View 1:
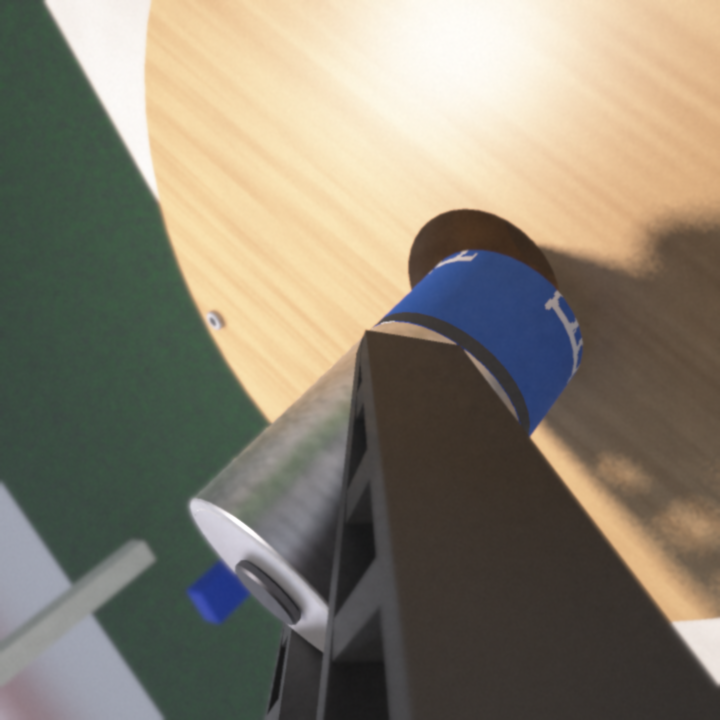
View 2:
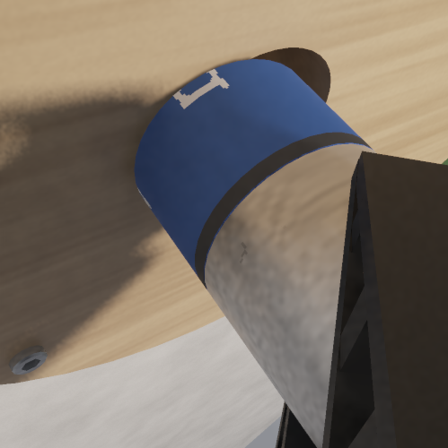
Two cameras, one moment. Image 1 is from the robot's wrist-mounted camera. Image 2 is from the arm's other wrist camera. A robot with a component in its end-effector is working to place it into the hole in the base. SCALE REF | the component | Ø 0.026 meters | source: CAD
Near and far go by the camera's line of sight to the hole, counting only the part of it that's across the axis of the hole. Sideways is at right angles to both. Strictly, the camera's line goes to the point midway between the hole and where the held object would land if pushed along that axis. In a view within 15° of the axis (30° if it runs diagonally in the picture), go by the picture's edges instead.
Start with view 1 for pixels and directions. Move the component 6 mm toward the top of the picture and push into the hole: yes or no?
No. Tilt the component's rear end 4° toward the top of the picture and 7° nearer to the camera, pivoting on its tip. Then make that move, and slide it straight in.
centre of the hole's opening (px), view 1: (478, 291)
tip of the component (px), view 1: (500, 323)
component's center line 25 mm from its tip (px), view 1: (404, 434)
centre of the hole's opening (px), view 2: (254, 123)
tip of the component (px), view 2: (226, 141)
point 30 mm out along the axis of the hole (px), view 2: (388, 284)
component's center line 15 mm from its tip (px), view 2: (288, 214)
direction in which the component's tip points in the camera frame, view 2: [-0.60, -0.62, 0.50]
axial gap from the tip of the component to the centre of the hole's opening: 2 mm
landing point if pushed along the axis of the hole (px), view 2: (219, 132)
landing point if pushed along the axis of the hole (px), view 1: (506, 318)
